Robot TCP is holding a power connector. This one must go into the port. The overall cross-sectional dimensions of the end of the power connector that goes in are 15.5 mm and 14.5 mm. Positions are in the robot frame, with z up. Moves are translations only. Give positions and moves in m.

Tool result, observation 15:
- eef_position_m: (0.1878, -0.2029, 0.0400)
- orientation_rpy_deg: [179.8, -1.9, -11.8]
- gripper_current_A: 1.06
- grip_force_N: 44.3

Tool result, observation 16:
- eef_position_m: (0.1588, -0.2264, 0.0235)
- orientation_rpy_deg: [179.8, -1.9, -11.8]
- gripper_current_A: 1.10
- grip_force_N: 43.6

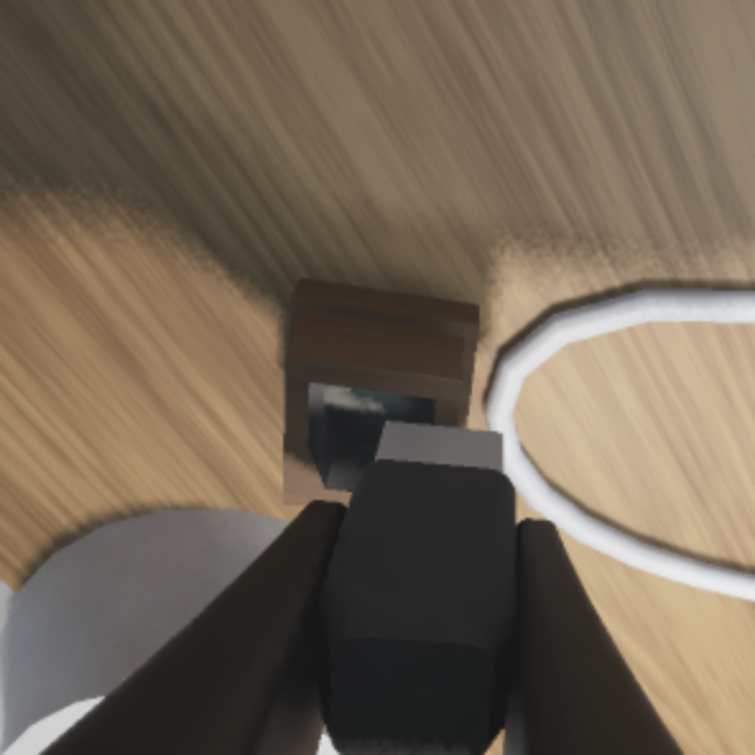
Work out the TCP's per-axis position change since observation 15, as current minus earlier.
(-0.0290, -0.0235, -0.0165)
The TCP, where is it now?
(0.1588, -0.2264, 0.0235)
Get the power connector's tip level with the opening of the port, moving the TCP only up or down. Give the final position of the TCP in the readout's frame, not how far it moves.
(0.1588, -0.2264, 0.0231)
